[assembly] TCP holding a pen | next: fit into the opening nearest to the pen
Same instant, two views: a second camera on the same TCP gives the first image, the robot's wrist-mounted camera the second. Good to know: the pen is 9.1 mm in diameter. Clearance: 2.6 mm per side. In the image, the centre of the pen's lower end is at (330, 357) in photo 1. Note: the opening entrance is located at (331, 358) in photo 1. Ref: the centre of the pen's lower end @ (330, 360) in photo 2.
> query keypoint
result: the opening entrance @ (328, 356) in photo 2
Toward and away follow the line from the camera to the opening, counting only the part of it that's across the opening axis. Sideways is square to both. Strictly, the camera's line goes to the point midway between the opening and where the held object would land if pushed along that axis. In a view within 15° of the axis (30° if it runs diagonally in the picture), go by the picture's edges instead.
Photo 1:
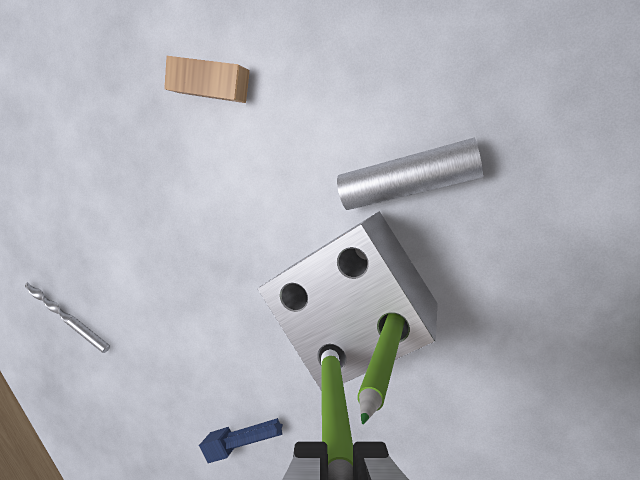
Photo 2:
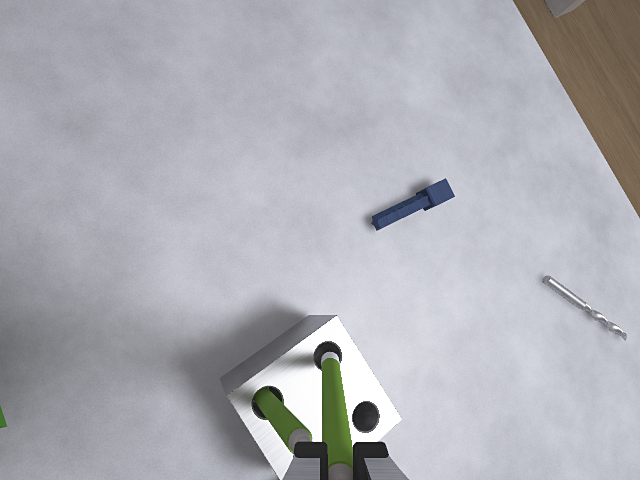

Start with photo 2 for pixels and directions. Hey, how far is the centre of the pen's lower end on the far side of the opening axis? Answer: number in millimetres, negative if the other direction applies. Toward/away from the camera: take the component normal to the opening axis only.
1
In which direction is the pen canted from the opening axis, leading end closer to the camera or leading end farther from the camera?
farther
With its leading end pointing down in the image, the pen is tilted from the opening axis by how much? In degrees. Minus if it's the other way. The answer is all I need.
-16
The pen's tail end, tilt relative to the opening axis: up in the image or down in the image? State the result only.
down
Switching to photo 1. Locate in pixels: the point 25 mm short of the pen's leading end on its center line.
(331, 374)
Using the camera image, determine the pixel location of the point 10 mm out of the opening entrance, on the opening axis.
(326, 367)
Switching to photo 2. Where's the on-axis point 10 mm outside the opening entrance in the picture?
(334, 358)
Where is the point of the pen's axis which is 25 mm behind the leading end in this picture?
(331, 377)
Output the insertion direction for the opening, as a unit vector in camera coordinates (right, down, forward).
[-0.30, 0.18, 0.94]
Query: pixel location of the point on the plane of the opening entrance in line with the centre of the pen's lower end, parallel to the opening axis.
(328, 359)
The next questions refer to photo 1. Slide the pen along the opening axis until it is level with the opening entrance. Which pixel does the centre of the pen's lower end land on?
(331, 355)
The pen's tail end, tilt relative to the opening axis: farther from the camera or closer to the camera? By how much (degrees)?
18° closer
